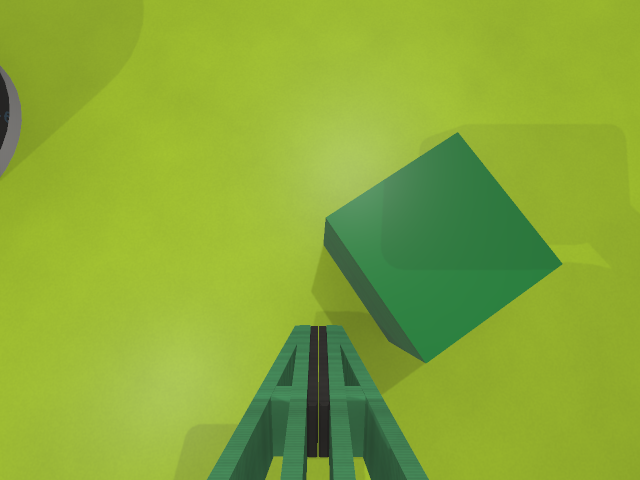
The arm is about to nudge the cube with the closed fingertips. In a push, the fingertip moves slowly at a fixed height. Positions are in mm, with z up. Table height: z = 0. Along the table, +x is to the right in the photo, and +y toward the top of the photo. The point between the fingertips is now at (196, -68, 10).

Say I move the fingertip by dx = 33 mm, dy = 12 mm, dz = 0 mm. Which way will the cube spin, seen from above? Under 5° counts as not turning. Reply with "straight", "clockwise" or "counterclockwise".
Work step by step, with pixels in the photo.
The push goes from (318, 345) to (426, 305).
In the photo, it goes mostly right.
The center of mass is at (418, 252). Projected to the push's height, it's at (409, 256).
The push's line passes below the center of mass.
Pushing right, below the center of mass, turns it counterclockwise.
Answer: counterclockwise

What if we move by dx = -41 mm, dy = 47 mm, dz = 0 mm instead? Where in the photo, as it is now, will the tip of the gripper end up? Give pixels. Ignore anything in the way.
(191, 194)
